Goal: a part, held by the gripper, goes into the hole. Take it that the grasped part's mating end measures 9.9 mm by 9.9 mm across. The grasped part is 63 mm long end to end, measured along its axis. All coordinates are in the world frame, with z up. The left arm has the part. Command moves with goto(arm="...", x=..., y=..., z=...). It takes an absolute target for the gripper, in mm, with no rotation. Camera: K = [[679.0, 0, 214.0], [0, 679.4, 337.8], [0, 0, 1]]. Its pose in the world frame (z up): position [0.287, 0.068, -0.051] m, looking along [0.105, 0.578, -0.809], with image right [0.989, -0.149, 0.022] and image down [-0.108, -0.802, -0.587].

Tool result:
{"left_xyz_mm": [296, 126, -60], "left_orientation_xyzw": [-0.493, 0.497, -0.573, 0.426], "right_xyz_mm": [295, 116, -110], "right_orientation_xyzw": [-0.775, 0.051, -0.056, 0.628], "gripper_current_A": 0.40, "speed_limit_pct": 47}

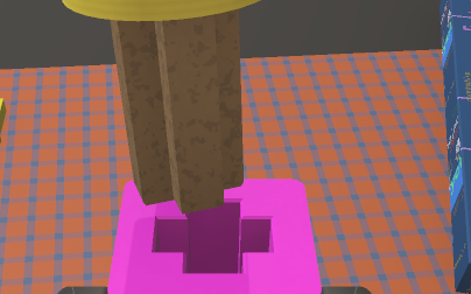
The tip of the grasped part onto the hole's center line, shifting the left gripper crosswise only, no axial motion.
goto(arm="left", x=298, y=121, z=-59)

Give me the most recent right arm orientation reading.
[-0.775, 0.051, -0.056, 0.628]
